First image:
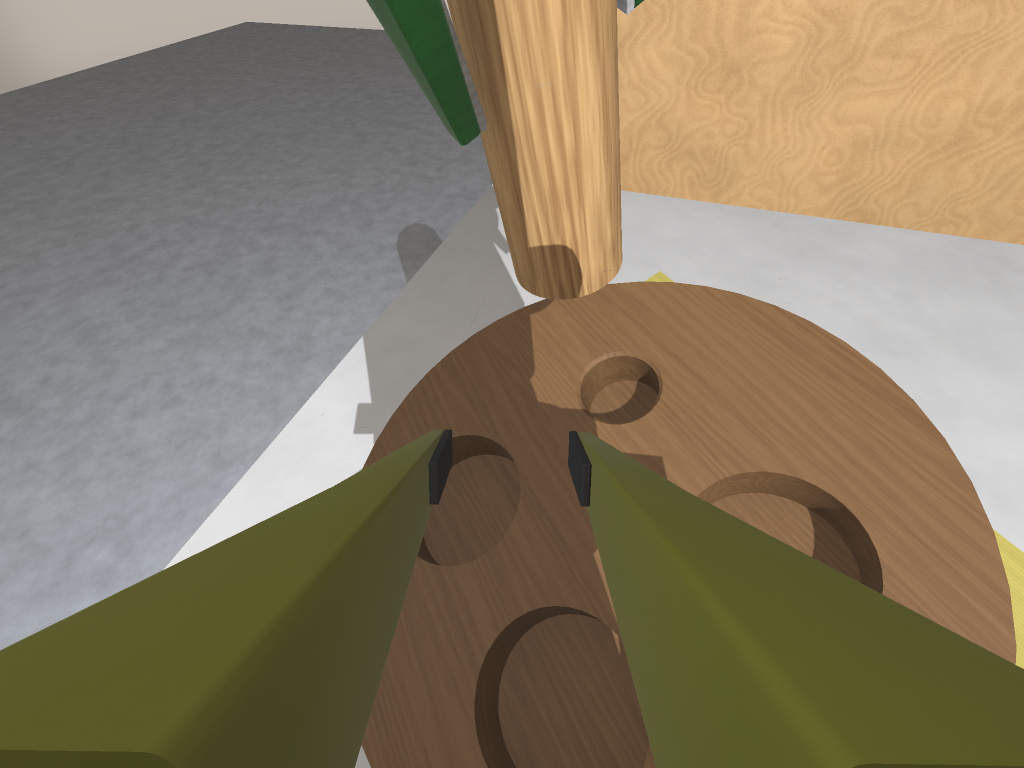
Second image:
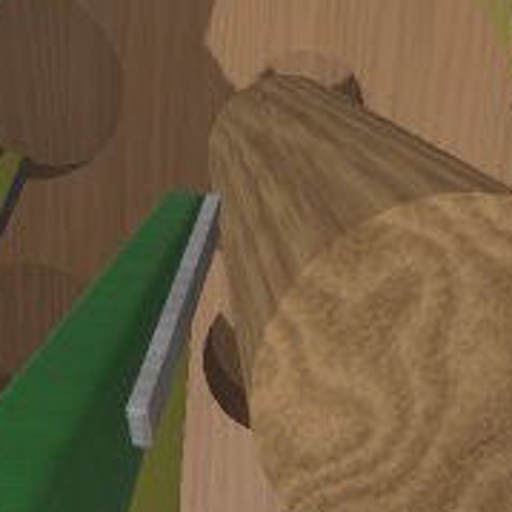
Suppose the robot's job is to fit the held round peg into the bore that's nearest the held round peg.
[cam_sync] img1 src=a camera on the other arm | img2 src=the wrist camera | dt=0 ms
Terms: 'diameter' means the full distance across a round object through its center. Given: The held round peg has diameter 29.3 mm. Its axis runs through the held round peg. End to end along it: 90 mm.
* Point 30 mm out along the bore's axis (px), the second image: (308, 122)
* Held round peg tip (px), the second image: (287, 155)
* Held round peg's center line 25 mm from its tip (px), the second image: (309, 185)

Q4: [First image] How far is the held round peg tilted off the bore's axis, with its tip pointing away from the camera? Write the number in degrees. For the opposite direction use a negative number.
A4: -3.4

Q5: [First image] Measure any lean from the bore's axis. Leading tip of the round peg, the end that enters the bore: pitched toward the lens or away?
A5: Toward the lens
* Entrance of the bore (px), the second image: (308, 107)
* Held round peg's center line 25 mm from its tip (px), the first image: (556, 176)
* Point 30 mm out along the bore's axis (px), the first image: (605, 342)
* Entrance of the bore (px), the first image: (618, 386)

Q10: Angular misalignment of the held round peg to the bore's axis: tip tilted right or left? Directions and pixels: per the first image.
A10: Left

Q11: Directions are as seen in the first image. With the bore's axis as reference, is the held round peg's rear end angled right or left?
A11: Right

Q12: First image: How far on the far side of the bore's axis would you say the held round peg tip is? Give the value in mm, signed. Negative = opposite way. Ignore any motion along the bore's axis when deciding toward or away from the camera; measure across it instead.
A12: -2.0

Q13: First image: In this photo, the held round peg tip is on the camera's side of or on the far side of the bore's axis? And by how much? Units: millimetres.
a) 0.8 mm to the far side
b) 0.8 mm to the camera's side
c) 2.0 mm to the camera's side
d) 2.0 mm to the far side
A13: c
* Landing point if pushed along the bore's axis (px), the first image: (610, 393)
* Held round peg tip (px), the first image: (567, 262)
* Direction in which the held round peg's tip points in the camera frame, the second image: [-0.21, -0.26, 0.94]
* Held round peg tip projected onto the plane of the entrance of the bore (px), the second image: (293, 107)

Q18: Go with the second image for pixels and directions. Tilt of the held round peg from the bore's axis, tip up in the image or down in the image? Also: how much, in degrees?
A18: 0.5° up

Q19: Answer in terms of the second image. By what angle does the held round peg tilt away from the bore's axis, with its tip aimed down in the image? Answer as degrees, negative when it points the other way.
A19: -0.5

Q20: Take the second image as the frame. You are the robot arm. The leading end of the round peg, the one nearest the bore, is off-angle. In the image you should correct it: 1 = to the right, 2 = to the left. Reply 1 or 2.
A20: 1

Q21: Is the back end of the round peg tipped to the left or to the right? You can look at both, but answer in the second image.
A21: right
